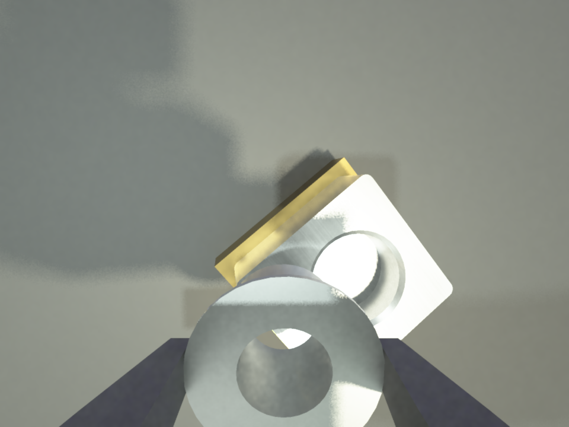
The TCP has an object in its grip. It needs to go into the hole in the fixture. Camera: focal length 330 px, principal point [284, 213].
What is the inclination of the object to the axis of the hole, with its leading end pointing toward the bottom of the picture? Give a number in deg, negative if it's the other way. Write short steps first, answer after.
Leading end at [282, 316]
30 mm back along its center line: [284, 367]
If it were straight, that would be at [302, 360]
The difference has a component of 5.8 px toward the bottom of the picture
At about 3.58 px/mm, that's 5.8 / 3.58 = 1.6 mm
Its back end leans asin(1.6 / 30) = 3° that way, so its leading end points toward the top of the picture
So: -3

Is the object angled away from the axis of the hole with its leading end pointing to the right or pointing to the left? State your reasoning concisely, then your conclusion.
Leading end at [282, 316]
30 mm back along its center line: [284, 367]
If it were straight, that would be at [302, 360]
The difference has a component of 17.5 px to the left
At about 3.69 px/mm, that's 17.5 / 3.69 = 4.7 mm
Its back end leans asin(4.7 / 30) = 9° that way, so its leading end points to the right
So: right

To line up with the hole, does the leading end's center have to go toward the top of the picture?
yes
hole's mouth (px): [358, 280]
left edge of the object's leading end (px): [228, 316]
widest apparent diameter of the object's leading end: 108 px
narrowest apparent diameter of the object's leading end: 102 px
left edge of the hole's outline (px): [313, 283]
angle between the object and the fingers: 2°
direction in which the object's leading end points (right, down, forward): [-0.02, -0.14, 0.99]
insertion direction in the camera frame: [-0.18, -0.09, 0.98]
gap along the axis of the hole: 17.2 mm
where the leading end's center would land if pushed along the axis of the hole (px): [275, 300]
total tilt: 10°
